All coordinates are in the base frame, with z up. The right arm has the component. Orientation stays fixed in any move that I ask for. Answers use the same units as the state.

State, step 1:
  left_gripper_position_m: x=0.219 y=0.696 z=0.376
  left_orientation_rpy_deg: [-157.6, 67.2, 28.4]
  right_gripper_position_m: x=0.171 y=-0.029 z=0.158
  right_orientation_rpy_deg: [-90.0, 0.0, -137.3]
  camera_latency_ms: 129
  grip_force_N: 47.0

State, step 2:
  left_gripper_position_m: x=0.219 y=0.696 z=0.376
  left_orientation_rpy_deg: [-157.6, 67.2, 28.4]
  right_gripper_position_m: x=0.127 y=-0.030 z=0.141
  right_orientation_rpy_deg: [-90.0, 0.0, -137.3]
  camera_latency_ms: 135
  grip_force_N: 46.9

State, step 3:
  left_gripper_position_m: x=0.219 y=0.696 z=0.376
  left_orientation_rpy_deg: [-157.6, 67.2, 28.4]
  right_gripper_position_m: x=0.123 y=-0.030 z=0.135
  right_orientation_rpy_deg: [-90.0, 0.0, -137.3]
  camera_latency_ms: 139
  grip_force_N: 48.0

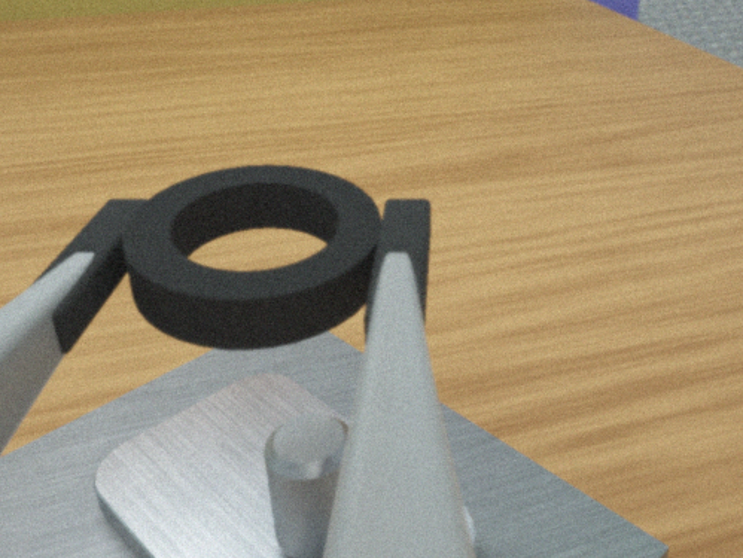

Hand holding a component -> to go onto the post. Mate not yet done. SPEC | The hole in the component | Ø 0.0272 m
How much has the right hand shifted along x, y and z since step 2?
x=-0.004 y=0.000 z=-0.006
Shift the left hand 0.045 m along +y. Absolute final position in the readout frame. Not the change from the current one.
x=0.219 y=0.741 z=0.376
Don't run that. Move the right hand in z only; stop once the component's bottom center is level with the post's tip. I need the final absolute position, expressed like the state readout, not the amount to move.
x=0.123 y=-0.030 z=0.098
